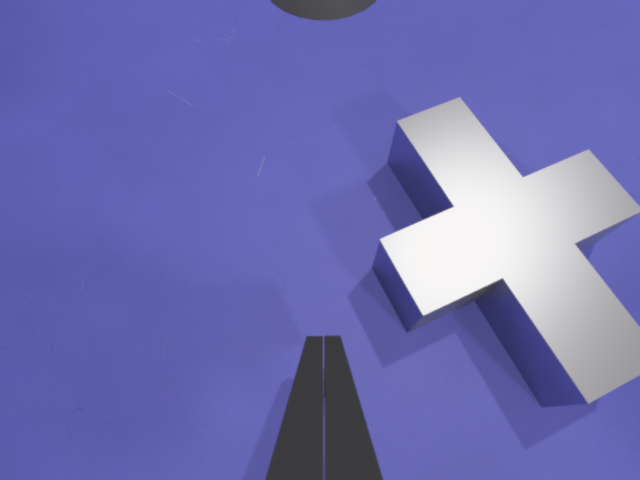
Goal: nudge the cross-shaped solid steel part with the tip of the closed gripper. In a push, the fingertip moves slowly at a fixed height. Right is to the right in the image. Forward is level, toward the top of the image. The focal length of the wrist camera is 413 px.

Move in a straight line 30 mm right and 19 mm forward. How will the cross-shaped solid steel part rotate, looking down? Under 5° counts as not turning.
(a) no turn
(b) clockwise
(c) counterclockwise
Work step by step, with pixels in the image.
The push goes from (323, 353) to (444, 274).
In the image, it goes mostly right.
The center of mass is at (497, 241). Projected to the push's height, it's at (502, 236).
The push's line passes through the center of mass.
Pushing right, through the center of mass, slides it with almost no turn.
Answer: a
